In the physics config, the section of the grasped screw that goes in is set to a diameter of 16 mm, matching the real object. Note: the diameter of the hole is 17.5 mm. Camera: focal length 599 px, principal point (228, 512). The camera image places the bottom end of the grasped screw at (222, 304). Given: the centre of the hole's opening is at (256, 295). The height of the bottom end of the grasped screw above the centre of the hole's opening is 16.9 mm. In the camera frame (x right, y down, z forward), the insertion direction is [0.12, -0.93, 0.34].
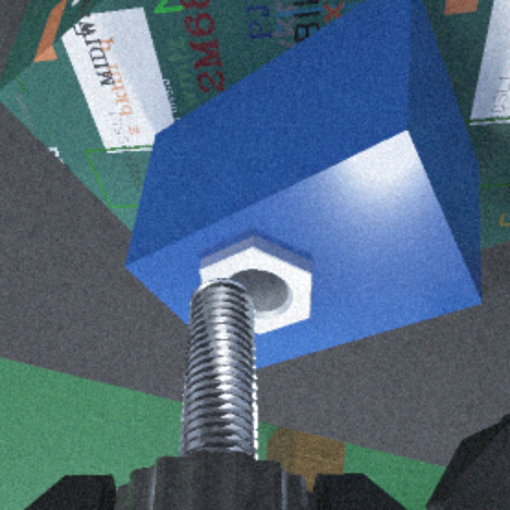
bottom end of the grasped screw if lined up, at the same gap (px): (249, 347)
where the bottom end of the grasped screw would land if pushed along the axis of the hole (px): (231, 249)
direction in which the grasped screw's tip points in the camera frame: [0.02, -0.85, 0.53]
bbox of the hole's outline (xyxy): [225, 273, 287, 316]
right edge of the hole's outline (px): (287, 300)
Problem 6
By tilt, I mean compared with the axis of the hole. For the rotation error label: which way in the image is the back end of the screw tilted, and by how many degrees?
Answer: Right, 5°
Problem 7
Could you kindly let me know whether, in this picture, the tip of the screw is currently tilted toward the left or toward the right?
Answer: The tip is tilted toward the left.
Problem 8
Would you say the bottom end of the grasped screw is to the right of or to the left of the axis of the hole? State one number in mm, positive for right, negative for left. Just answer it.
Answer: -8.4
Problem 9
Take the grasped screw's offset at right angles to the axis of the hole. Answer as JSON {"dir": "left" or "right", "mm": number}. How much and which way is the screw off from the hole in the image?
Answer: {"dir": "left", "mm": 8.4}
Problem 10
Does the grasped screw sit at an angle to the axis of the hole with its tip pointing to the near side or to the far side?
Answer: far side
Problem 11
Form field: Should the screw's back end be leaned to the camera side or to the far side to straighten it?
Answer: The back end should be leaned 12° to the far side.
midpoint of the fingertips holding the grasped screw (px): (215, 487)
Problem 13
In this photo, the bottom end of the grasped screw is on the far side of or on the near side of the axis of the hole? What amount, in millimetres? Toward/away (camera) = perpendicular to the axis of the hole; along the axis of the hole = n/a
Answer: 15.4 mm to the near side
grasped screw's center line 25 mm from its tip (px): (220, 379)
